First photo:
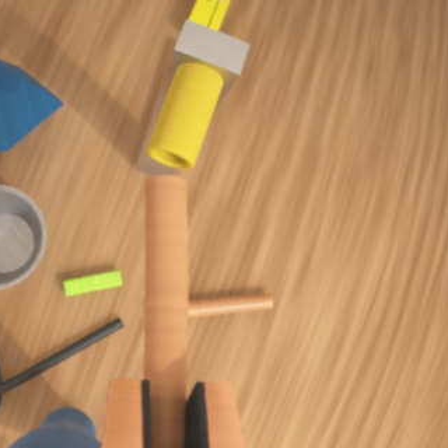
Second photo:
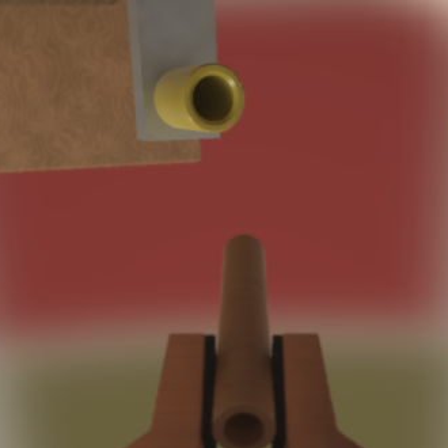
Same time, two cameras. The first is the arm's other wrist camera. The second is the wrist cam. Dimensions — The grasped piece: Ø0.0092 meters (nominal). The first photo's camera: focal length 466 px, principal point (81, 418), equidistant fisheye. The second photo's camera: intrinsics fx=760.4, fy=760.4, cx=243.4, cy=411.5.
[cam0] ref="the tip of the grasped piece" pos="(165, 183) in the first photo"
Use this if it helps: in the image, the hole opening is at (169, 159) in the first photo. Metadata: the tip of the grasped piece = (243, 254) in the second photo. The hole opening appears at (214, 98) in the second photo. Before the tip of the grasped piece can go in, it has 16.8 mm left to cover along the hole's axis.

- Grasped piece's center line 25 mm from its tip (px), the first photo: (166, 291)
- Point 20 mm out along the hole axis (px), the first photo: (147, 219)
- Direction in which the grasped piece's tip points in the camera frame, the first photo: [0.02, -1.00, -0.09]
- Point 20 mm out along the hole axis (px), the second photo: (241, 98)
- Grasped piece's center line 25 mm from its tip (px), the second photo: (243, 301)
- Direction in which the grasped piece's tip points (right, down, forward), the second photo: [0.00, -0.54, 0.84]
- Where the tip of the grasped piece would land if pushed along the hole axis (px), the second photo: (222, 241)
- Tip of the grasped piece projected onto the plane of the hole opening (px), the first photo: (188, 120)
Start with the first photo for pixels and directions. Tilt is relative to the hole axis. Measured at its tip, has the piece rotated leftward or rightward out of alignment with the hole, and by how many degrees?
Leftward, 18.6°
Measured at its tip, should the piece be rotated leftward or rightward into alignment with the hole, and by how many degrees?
Rightward, 18.6°
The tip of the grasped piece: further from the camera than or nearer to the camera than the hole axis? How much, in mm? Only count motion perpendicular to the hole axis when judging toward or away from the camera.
32 mm nearer
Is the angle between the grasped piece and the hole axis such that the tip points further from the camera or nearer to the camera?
Further
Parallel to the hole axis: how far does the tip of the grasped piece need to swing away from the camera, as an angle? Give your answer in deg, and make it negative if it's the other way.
-9.3
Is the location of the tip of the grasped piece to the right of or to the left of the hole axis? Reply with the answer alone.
Right
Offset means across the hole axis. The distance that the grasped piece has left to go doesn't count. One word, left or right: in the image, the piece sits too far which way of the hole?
right
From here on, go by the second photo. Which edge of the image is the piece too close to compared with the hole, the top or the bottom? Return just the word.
bottom
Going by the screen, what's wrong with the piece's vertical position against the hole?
It's low
